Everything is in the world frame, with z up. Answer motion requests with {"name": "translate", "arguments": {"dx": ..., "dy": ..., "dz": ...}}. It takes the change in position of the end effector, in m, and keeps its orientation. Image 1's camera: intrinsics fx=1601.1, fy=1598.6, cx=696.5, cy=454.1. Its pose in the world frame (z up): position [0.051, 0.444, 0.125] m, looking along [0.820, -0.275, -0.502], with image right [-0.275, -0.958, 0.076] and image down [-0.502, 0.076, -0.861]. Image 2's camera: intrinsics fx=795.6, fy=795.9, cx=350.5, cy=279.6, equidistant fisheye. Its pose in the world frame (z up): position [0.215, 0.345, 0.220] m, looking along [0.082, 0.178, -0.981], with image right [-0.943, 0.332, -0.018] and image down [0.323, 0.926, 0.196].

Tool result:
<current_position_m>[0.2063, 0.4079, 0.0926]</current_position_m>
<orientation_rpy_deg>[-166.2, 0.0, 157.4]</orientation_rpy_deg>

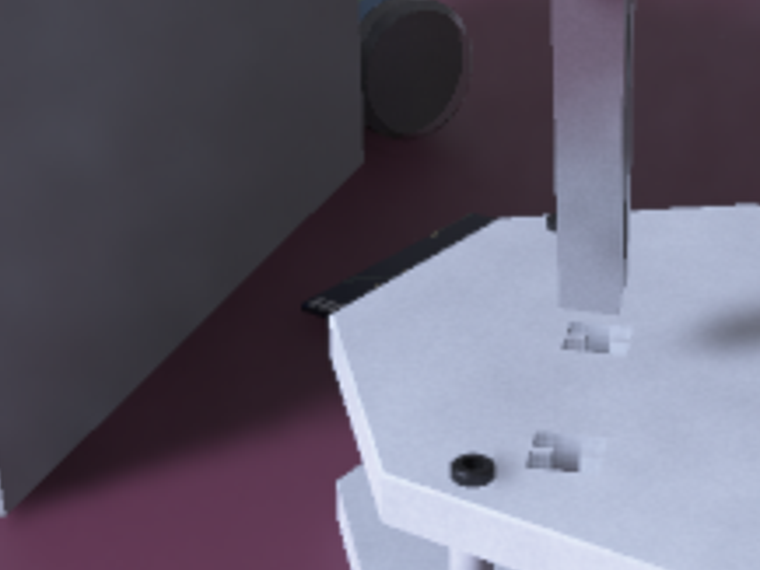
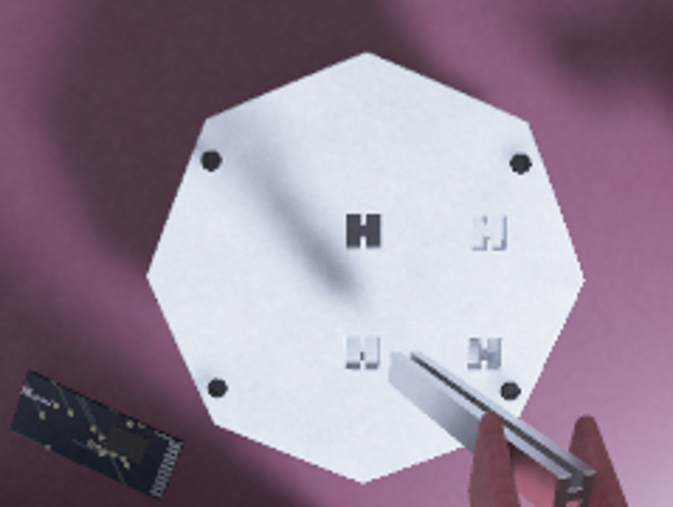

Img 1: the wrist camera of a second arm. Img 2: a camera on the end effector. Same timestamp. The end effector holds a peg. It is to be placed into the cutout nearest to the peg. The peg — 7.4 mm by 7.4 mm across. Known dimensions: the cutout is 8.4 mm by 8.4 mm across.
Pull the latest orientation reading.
[-166.2, 0.0, 157.4]
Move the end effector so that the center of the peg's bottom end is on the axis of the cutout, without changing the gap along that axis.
{"name": "translate", "arguments": {"dx": 0.0091, "dy": -0.0031, "dz": 0.0000}}
